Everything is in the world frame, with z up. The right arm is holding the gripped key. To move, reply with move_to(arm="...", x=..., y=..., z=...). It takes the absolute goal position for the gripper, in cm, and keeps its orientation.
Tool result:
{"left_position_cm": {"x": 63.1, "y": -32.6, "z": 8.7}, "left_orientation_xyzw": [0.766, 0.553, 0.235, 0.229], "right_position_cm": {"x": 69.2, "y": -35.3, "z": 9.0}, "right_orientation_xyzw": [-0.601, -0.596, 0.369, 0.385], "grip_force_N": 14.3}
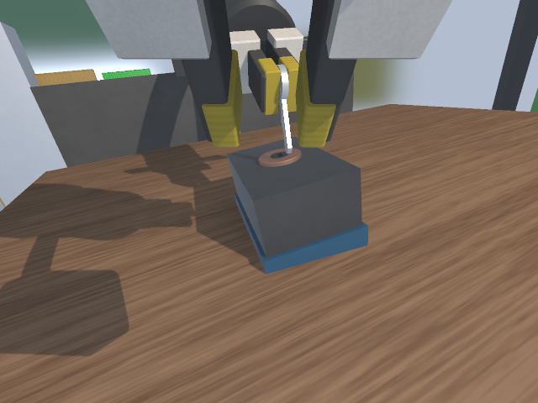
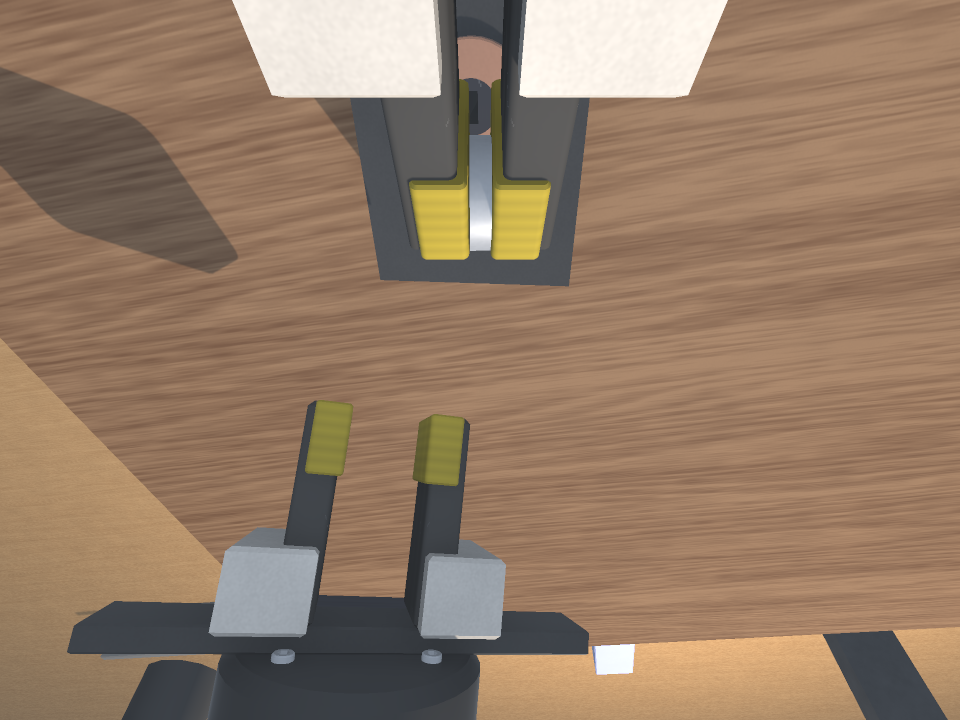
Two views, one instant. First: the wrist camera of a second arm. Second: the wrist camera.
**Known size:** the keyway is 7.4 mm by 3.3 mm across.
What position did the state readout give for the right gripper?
{"x": 69.2, "y": -35.3, "z": 9.0}
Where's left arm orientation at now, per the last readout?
[0.766, 0.553, 0.235, 0.229]
